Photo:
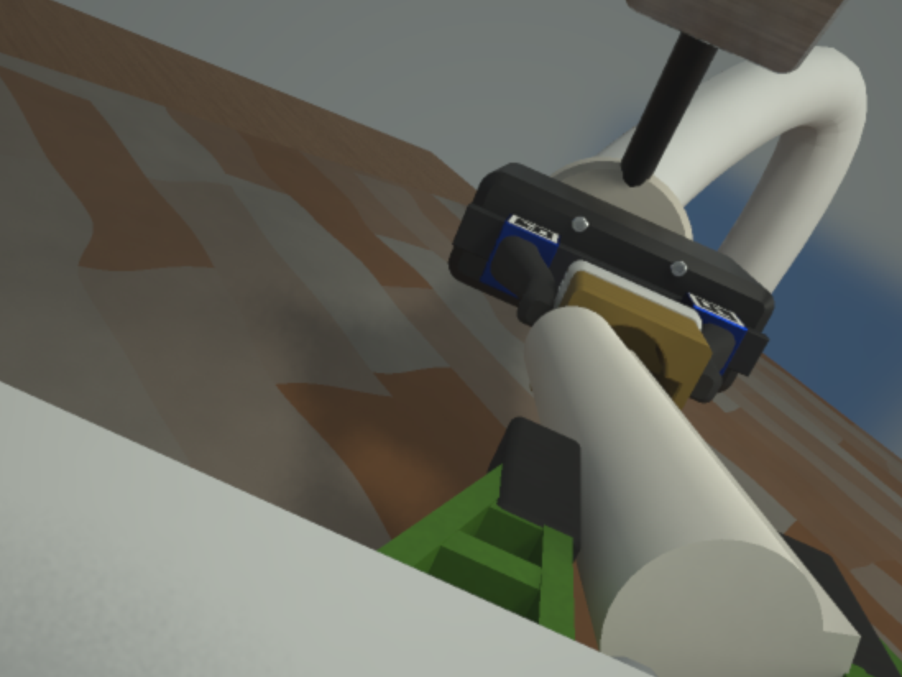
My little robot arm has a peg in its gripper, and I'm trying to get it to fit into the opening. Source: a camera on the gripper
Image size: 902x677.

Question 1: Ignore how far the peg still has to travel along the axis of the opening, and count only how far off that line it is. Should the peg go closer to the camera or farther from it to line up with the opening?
Farther

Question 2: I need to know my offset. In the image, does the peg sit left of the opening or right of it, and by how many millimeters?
Left of it, 10.1 mm

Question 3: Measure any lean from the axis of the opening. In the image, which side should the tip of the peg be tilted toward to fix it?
Right

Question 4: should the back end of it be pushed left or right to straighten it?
left

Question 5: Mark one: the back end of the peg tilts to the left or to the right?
right

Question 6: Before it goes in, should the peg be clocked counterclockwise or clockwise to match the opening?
clockwise

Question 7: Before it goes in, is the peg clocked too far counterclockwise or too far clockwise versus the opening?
counterclockwise
